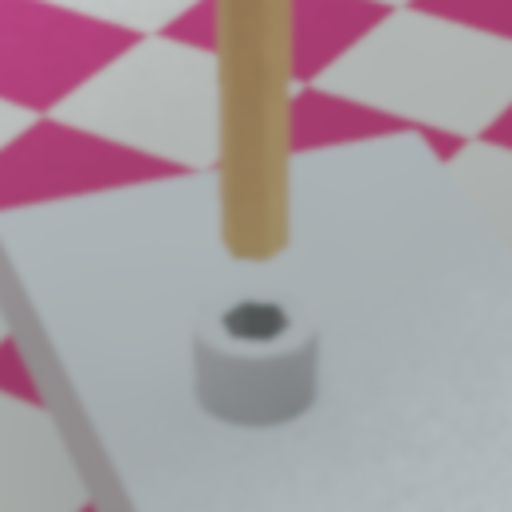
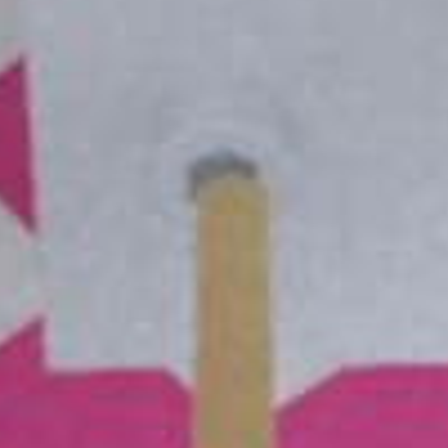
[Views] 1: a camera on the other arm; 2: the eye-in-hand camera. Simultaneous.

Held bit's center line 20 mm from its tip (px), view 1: (253, 67)
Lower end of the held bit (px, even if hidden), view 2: (232, 202)
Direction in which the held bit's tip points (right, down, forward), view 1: [-0.01, 0.81, 0.58]
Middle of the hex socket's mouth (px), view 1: (255, 321)
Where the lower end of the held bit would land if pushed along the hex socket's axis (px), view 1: (255, 303)
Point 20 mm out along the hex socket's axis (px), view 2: (223, 327)
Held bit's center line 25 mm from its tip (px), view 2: (233, 398)
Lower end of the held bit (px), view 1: (255, 245)
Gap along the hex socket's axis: 6.9 mm
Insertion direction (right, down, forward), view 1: [-0.01, 0.82, 0.58]
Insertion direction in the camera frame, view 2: [0.00, -0.51, 0.86]
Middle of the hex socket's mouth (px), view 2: (221, 182)
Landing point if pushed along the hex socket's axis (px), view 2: (231, 156)
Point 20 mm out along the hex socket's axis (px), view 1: (255, 146)
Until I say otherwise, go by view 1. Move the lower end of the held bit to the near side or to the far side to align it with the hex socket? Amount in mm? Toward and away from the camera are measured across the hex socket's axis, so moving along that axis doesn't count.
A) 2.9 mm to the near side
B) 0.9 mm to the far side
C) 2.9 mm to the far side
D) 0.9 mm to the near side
A
